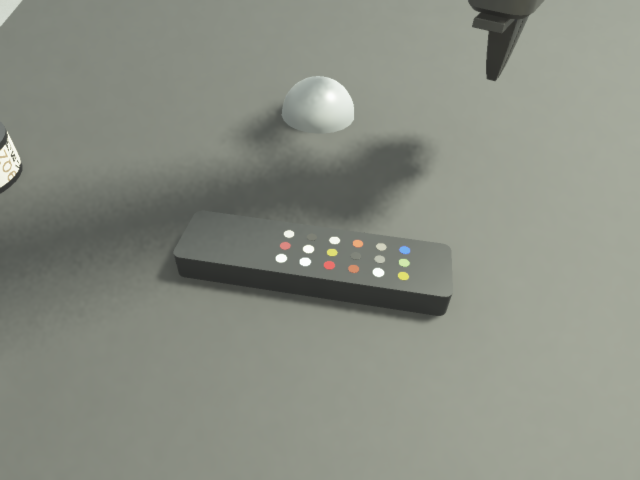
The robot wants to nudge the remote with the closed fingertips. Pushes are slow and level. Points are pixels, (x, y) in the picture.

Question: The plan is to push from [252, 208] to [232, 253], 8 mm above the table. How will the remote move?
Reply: It slides, and turns counterclockwise by about 20° (seen from above).
